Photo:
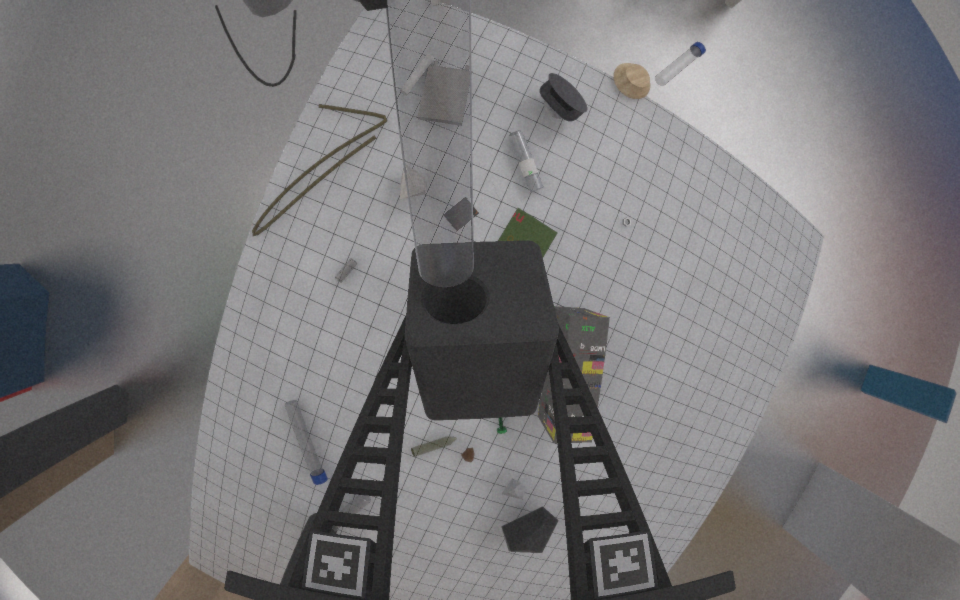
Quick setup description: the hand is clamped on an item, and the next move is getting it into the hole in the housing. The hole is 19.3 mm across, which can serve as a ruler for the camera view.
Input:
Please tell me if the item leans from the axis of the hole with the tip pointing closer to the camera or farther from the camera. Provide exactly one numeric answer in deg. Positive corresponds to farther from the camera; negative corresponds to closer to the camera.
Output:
0

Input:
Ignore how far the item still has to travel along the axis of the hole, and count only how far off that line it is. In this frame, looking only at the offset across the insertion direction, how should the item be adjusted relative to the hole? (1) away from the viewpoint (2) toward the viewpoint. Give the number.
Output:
2

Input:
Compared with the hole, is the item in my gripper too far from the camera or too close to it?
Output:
It's too far from the camera.

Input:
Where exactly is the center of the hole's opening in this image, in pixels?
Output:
(455, 296)

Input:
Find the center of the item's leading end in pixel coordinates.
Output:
(446, 269)

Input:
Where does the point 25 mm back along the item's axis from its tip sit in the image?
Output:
(440, 202)

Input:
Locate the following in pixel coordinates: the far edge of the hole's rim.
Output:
(453, 274)

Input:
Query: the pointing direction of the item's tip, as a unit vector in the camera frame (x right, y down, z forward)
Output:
[0.00, 0.65, 0.76]

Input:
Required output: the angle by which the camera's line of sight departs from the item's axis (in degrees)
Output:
45

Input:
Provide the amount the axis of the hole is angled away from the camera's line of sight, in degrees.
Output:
41

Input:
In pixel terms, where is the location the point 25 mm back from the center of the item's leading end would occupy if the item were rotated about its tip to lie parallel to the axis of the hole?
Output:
(441, 202)

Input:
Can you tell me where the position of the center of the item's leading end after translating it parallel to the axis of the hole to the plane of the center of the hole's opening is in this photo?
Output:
(447, 283)
